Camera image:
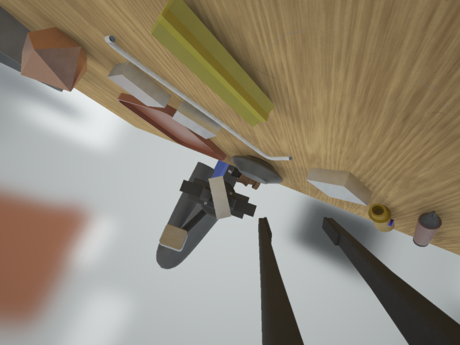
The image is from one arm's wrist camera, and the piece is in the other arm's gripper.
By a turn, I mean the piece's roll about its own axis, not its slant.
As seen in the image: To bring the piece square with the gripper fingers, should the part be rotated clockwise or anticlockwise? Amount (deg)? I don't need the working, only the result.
Clockwise, 32°
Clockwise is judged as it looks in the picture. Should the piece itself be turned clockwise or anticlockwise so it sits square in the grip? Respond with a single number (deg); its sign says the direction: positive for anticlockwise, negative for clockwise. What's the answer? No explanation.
-32
